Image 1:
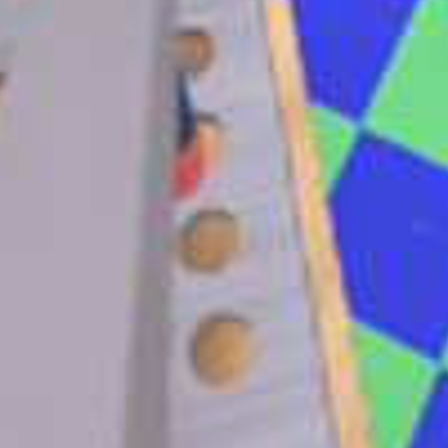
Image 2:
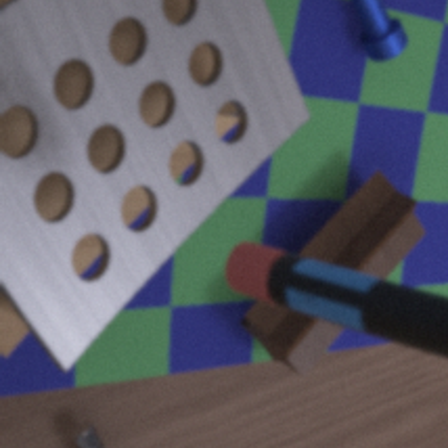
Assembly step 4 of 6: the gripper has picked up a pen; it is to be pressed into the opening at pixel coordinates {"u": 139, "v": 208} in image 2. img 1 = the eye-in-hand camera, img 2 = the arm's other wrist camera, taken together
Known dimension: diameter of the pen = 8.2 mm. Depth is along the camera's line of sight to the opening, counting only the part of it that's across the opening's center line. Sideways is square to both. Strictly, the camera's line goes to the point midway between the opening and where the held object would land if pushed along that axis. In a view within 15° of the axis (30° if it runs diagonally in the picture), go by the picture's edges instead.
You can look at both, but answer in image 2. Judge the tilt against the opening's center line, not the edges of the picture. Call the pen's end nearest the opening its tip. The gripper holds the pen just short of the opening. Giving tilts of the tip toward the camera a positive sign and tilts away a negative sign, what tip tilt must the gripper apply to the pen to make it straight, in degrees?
-4°
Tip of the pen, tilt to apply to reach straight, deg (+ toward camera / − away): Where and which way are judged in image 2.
-4°
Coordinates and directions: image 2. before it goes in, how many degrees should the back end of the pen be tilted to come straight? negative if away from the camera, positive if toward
+4°
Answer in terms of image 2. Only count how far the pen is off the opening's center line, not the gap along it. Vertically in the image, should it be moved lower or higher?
Higher
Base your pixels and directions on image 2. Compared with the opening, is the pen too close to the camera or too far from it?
Too close
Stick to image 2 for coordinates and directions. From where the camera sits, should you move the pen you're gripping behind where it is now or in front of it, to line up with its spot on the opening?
Behind
